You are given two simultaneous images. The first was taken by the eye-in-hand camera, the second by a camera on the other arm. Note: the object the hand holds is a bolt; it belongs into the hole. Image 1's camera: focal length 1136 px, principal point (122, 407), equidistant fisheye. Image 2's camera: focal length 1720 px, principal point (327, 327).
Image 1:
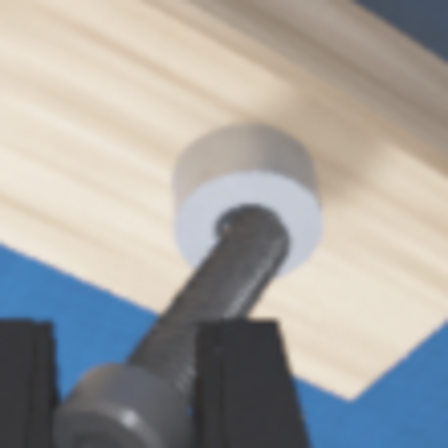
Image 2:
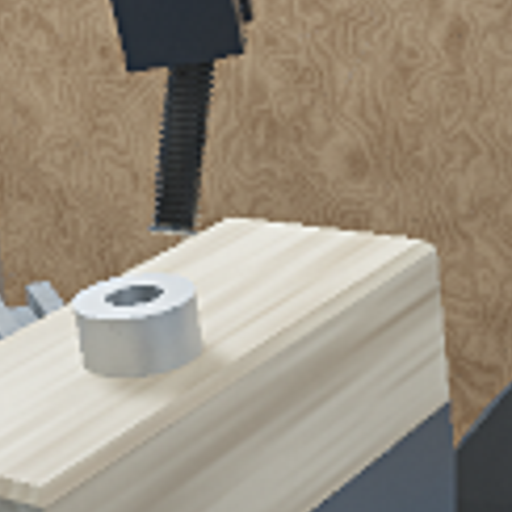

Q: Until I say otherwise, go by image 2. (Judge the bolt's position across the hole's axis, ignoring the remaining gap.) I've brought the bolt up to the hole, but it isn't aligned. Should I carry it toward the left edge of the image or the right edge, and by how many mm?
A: The left edge, 7.4 mm

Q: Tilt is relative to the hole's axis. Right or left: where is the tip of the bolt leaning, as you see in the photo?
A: left

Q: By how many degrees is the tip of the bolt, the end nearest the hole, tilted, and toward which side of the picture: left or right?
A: 14.7° to the left

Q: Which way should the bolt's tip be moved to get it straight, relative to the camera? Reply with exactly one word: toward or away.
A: away

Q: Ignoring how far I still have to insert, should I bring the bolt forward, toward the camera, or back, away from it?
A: I should bring it back.
